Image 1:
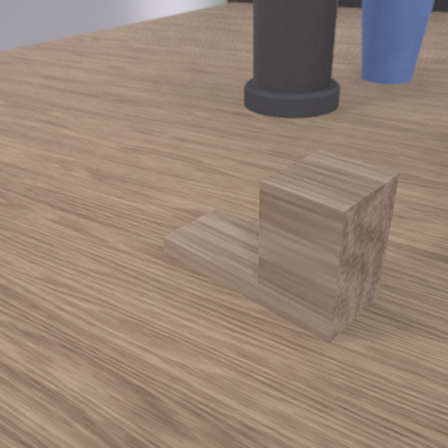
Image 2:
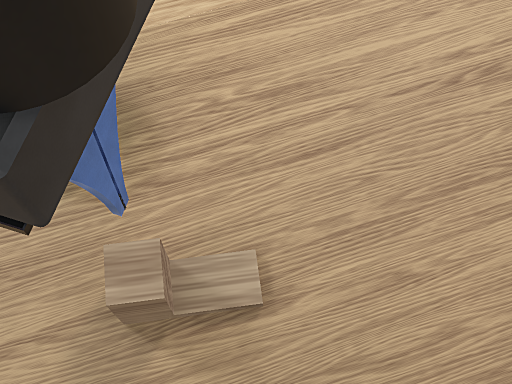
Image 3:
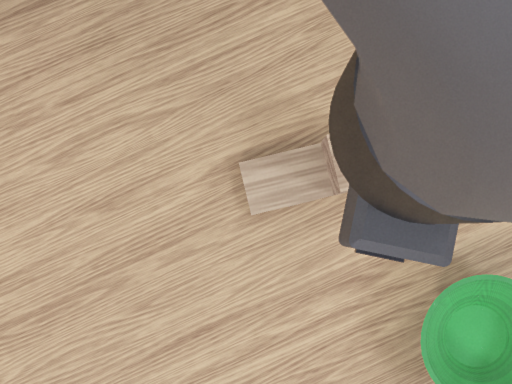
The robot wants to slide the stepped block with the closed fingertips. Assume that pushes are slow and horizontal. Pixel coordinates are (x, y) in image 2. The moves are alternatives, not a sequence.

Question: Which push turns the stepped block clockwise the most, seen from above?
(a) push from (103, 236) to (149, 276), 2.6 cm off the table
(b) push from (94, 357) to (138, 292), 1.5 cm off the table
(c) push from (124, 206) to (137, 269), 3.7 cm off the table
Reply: (b)

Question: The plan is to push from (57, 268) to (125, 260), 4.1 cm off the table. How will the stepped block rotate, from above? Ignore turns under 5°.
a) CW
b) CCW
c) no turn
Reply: a

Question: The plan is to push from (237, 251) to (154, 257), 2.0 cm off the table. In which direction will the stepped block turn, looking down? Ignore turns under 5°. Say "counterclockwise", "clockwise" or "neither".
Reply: counterclockwise
